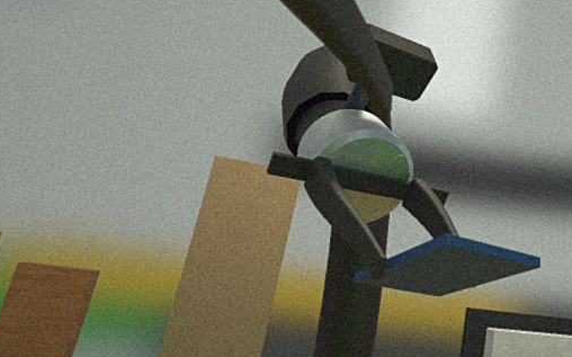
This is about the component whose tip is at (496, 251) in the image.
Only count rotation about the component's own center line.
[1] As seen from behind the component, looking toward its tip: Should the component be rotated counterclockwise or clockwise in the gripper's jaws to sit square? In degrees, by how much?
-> clockwise, 4.8 degrees

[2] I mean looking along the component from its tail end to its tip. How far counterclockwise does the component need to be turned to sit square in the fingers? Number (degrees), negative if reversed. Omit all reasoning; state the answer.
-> -4.8
